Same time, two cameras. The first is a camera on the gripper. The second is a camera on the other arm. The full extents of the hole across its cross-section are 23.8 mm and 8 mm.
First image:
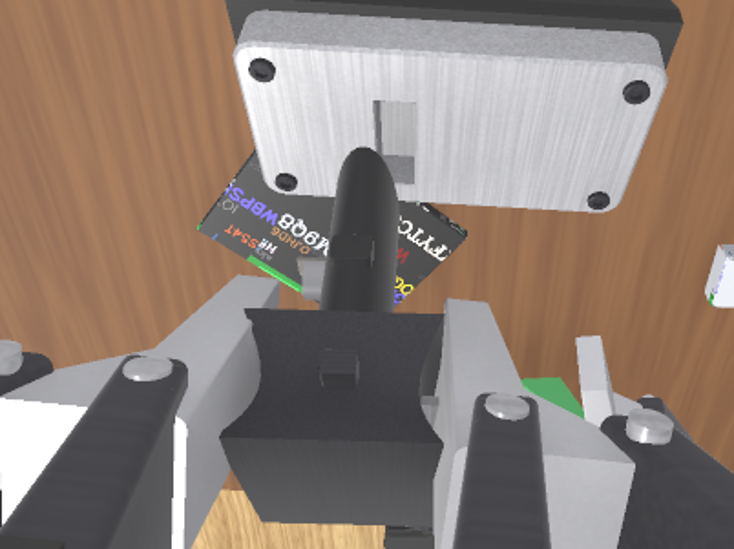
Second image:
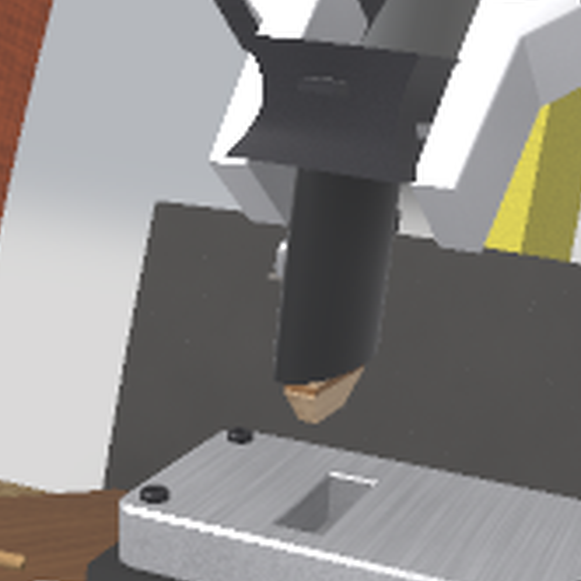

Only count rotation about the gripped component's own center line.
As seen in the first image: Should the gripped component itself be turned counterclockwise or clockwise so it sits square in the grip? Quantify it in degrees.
Clockwise, 4°
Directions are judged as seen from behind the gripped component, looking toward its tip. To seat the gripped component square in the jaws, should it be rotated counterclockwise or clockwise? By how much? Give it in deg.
Clockwise, 4°
